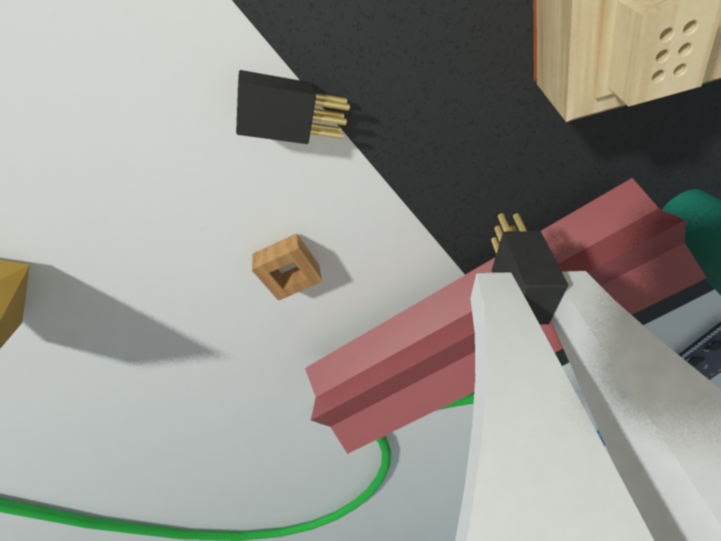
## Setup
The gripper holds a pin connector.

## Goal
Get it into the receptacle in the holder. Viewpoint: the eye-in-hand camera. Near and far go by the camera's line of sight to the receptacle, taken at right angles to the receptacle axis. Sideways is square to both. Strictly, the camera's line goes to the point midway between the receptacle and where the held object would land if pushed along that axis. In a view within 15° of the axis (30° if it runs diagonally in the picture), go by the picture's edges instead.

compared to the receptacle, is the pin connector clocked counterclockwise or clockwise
clockwise
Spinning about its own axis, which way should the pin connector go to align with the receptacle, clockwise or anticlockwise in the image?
It should go anticlockwise.
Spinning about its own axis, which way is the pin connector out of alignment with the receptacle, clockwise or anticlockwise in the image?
It's out clockwise.
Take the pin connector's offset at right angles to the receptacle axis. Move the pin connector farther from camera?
No
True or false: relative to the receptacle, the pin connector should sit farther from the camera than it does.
False
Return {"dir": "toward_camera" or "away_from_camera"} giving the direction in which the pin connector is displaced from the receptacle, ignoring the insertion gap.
{"dir": "away_from_camera"}
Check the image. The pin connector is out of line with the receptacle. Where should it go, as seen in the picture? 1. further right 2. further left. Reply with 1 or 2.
1
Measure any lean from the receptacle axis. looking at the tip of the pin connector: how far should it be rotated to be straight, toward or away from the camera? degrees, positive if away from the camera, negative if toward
-2°
